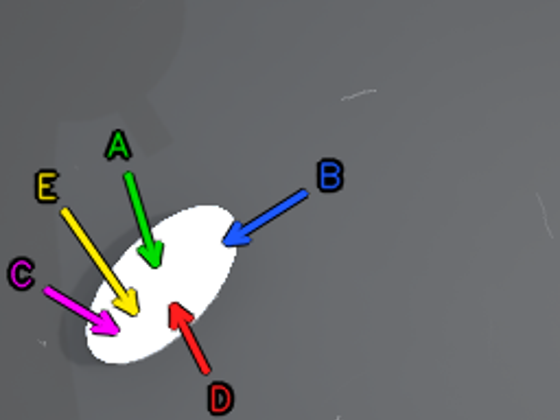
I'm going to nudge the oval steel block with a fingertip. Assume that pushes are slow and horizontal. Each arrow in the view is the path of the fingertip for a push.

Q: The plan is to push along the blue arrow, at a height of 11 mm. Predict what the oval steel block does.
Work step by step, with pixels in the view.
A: The push goes from (304, 193) to (227, 241).
In the view, it goes mostly left.
The center of mass is at (163, 286).
The push's line passes through the center of mass.
Pushing left, through the center of mass, slides it with almost no turn.
Answer: It slides along with almost no turn.
